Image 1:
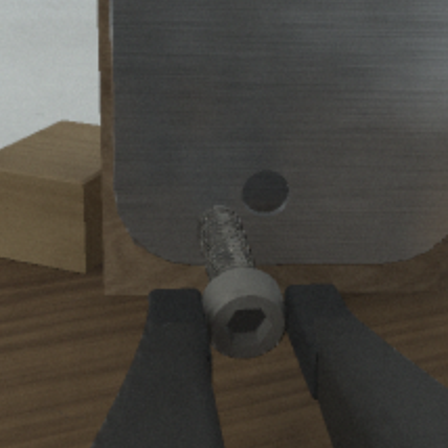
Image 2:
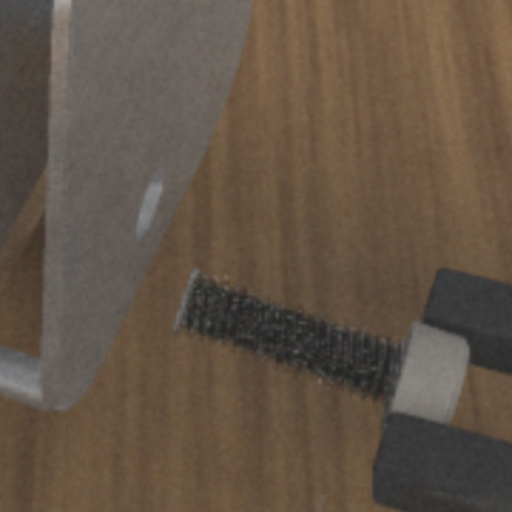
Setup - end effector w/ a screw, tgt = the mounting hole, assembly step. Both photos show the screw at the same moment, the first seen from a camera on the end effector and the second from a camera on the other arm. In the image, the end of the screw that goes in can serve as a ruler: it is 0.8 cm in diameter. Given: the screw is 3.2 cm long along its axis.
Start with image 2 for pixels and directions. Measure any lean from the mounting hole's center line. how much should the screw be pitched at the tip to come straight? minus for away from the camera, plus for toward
-7°
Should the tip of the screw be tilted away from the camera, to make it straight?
Yes
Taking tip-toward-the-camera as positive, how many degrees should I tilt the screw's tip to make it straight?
-7 degrees
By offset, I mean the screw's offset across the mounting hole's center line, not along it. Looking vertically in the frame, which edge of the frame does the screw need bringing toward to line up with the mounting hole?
The top edge
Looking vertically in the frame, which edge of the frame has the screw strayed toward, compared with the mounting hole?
The bottom edge
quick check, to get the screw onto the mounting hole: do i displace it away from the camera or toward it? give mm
away from the camera, 3 mm
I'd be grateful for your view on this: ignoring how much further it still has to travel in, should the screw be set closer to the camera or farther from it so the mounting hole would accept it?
farther
